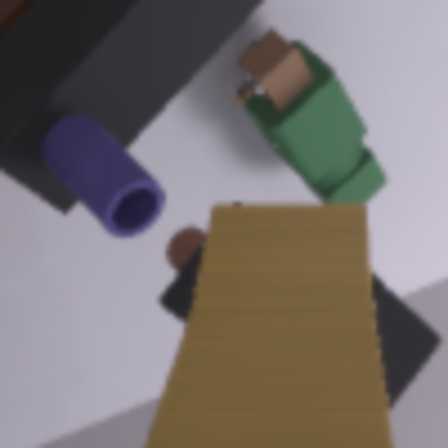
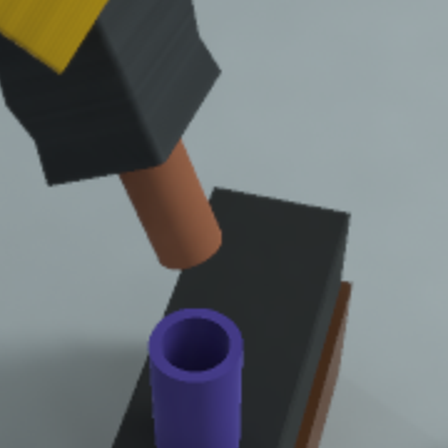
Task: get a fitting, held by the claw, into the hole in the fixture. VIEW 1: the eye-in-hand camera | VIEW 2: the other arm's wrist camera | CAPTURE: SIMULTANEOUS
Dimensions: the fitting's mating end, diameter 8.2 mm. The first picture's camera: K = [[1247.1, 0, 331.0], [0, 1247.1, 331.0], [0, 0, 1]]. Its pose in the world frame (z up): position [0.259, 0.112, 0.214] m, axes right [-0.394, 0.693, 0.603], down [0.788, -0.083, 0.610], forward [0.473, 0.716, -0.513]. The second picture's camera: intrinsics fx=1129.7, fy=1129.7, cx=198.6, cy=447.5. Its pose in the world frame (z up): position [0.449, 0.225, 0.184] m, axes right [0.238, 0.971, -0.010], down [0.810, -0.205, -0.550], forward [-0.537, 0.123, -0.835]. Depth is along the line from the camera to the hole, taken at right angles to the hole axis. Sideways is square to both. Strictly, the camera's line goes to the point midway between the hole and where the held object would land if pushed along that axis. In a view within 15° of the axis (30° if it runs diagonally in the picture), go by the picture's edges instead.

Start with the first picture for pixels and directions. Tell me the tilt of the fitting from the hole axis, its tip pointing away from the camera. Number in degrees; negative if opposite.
25
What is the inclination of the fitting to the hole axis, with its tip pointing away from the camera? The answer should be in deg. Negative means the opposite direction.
25
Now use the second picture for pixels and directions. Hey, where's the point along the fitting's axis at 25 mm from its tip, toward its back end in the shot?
(105, 58)
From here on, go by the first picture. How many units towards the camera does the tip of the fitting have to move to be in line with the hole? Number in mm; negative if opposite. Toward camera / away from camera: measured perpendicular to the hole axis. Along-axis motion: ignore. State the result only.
-1.1
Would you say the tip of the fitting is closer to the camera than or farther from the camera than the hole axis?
closer
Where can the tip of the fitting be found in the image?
(188, 249)
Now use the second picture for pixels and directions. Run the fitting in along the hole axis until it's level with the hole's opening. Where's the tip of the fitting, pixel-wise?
(193, 331)
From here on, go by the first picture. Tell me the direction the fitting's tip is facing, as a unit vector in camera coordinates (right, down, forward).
[-0.48, -0.31, 0.82]
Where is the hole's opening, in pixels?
(135, 209)
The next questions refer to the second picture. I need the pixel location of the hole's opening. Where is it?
(195, 344)
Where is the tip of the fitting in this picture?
(191, 250)
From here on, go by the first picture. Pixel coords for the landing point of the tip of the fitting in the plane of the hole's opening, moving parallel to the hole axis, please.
(140, 199)
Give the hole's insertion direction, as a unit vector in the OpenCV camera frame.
[-0.60, -0.61, 0.51]
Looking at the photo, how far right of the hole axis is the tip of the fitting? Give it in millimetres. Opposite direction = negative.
1.9
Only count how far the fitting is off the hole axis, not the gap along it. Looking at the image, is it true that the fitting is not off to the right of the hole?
No
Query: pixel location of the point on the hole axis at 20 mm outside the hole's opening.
(198, 277)
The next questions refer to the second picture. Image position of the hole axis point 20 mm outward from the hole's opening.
(193, 235)
